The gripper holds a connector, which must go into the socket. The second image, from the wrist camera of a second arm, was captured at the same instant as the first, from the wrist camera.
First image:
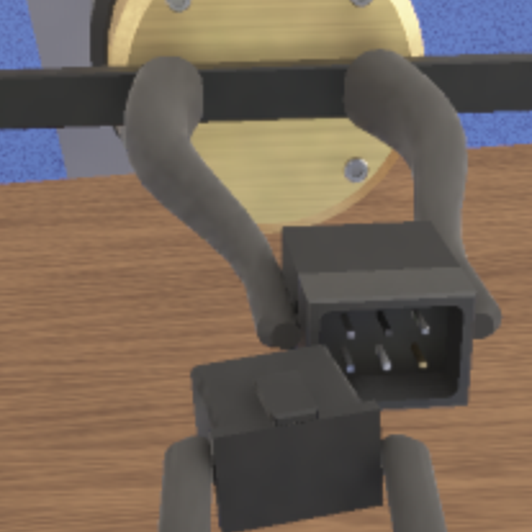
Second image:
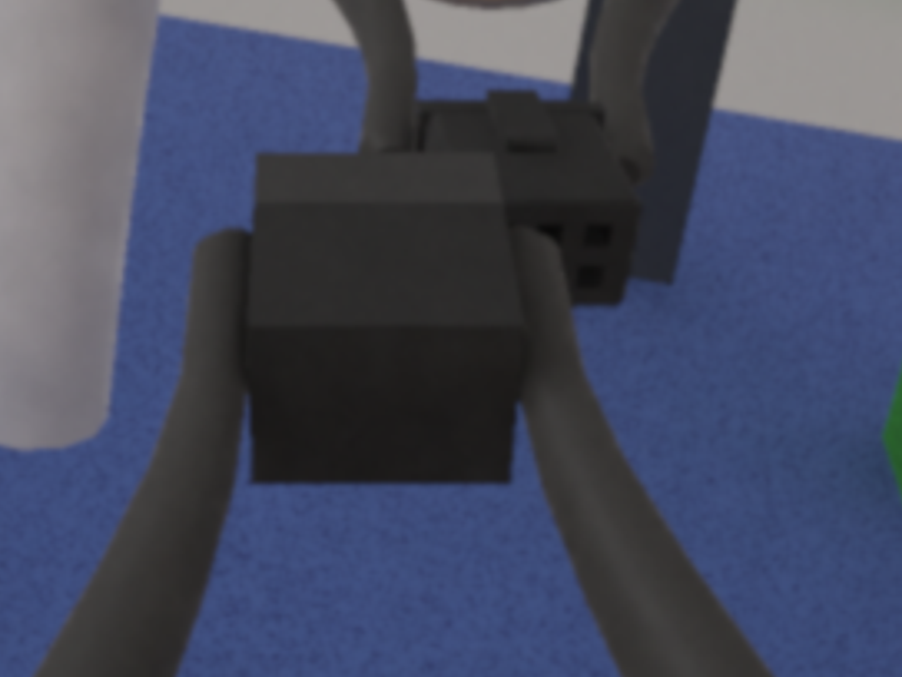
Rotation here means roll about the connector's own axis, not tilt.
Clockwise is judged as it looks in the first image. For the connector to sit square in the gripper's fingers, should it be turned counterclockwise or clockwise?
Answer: clockwise
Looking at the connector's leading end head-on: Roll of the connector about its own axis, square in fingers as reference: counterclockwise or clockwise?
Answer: clockwise
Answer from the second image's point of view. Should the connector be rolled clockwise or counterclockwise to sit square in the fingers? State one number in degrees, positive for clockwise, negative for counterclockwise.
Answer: -4
